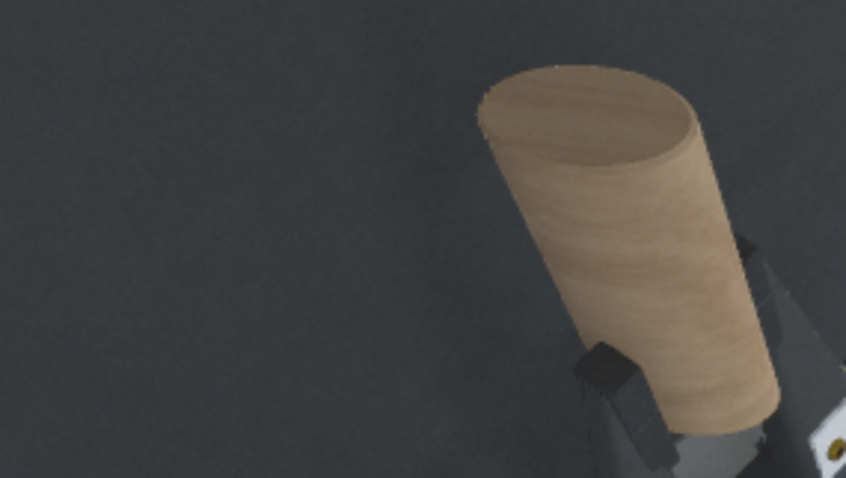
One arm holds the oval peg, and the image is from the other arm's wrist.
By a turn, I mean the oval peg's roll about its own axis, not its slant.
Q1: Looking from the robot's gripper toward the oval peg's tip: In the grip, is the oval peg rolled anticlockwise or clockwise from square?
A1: Clockwise
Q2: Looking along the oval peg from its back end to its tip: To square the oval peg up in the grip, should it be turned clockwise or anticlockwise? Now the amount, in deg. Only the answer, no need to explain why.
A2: 27° anticlockwise
